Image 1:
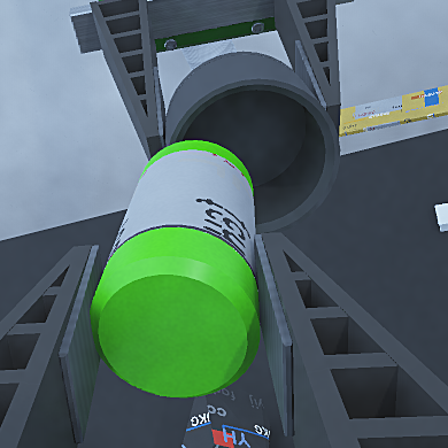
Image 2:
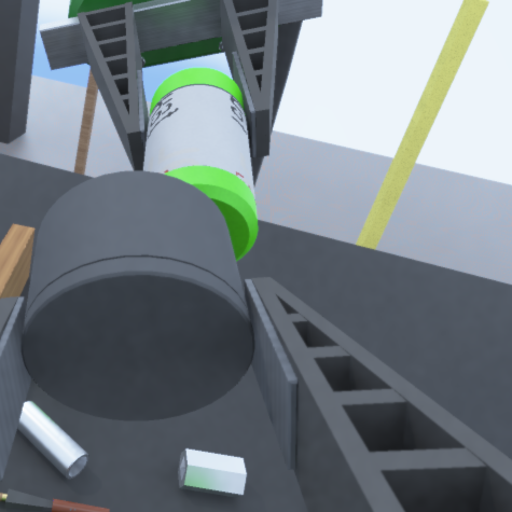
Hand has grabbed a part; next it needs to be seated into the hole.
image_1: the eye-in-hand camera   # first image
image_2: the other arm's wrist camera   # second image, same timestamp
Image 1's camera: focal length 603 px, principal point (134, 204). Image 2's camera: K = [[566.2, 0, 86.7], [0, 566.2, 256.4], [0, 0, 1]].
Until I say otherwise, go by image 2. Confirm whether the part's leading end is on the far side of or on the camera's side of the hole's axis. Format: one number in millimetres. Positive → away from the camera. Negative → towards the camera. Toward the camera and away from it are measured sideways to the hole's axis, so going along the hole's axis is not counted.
+2.7
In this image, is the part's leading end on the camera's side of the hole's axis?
no
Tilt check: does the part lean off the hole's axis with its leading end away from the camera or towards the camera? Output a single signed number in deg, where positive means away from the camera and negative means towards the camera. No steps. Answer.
+2.5
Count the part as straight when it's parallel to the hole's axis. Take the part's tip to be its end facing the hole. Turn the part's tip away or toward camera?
toward
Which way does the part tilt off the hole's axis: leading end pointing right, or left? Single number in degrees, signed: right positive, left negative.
-6.4
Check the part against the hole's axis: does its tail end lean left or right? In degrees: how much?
right, 6.4°
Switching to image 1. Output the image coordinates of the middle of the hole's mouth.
(252, 163)
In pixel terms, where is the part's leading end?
(195, 191)
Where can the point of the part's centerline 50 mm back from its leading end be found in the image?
(176, 308)
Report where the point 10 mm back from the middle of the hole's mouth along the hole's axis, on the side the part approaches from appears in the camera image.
(258, 180)
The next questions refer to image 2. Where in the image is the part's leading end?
(196, 237)
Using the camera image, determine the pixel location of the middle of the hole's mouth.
(132, 251)
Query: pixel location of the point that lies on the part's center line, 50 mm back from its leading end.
(196, 121)
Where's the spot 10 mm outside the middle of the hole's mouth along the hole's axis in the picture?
(131, 224)
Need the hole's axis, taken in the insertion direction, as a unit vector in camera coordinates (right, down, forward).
[-0.03, 0.66, -0.75]
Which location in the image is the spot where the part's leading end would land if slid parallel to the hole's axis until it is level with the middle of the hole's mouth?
(199, 253)
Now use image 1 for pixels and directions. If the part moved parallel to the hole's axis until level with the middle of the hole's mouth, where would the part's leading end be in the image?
(194, 181)
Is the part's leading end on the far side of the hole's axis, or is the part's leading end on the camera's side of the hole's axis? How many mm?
far side, 1.1 mm
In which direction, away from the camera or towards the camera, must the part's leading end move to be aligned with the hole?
towards
